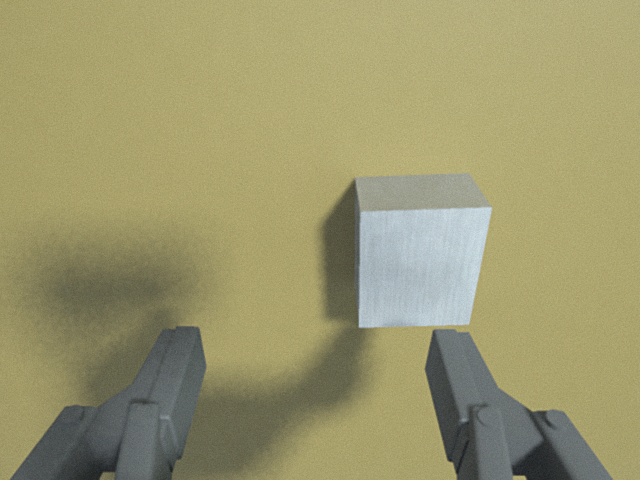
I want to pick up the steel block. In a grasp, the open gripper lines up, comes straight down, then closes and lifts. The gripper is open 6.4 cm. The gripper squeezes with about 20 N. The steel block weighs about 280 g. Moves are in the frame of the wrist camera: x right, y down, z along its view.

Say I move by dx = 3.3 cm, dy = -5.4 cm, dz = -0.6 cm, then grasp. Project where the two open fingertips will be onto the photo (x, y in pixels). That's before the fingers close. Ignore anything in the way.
(321, 154) and (556, 157)

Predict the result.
The fingers miss it, and close on air.
